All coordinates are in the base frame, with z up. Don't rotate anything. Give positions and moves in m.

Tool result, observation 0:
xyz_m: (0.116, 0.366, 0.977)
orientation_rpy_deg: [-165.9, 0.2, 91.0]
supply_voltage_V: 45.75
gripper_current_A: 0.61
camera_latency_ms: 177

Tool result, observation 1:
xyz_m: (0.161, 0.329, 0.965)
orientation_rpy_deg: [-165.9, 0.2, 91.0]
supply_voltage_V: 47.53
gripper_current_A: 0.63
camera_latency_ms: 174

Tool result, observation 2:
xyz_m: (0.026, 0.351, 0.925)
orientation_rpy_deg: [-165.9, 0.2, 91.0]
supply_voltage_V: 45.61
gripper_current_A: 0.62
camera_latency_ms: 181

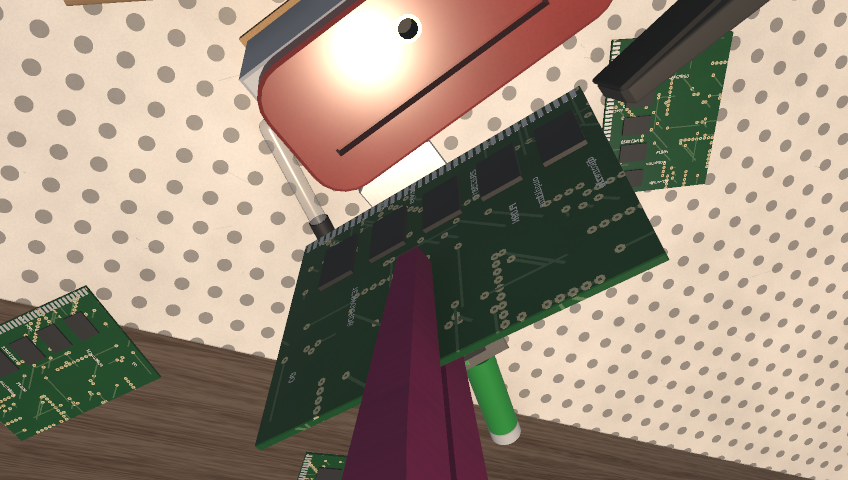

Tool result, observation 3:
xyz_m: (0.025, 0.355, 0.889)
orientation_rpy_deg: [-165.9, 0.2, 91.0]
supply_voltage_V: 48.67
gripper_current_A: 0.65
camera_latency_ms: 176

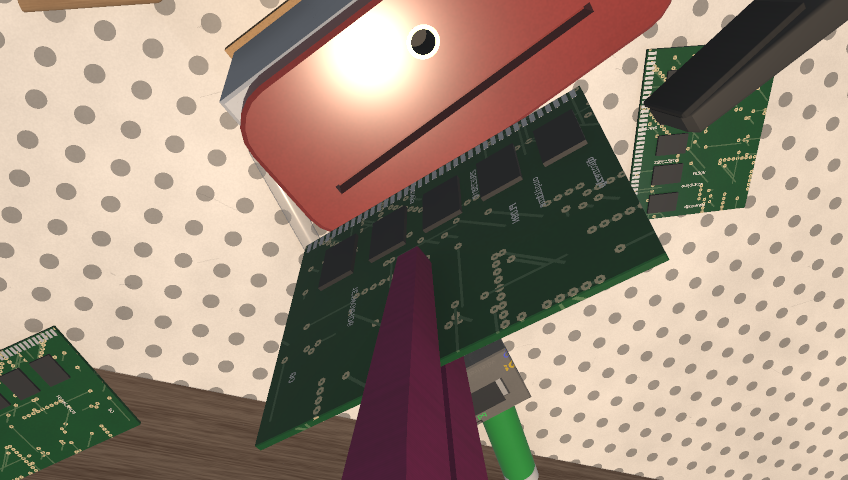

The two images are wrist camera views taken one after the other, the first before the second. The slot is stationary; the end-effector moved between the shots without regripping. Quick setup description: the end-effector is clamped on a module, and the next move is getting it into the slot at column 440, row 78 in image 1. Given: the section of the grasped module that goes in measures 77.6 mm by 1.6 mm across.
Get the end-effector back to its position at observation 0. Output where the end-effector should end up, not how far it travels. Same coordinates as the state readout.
(0.116, 0.366, 0.977)

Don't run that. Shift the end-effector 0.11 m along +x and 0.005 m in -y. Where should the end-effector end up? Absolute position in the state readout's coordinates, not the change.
(0.135, 0.350, 0.889)
